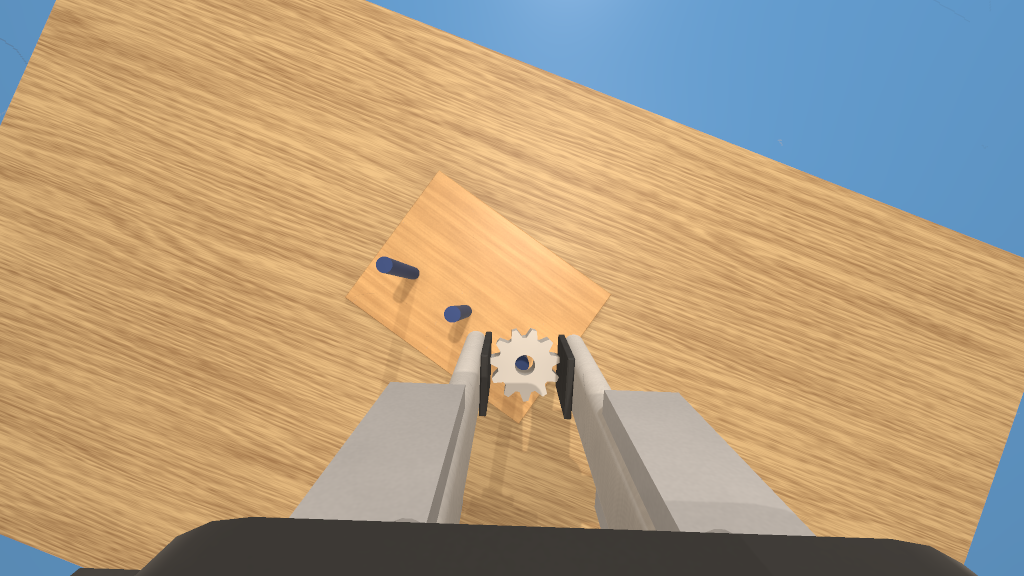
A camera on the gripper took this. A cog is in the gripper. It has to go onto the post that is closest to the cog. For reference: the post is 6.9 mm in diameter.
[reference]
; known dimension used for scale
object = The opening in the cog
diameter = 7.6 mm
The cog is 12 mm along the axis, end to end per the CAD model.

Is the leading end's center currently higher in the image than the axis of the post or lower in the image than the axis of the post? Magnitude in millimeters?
1.8 mm higher
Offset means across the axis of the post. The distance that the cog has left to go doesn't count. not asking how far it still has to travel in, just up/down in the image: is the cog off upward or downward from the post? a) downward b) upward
b
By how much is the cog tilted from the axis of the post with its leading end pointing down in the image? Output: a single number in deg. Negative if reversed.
0
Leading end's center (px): (523, 360)
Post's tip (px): (520, 364)
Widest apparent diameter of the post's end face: 17 px
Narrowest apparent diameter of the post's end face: 17 px
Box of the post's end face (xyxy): [512, 355, 529, 372]
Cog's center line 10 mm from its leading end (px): (524, 364)
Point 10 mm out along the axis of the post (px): (521, 368)
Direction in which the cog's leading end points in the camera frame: [-0.01, 0.03, 1.00]
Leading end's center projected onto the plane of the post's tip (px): (523, 359)
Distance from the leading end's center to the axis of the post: 2.2 mm
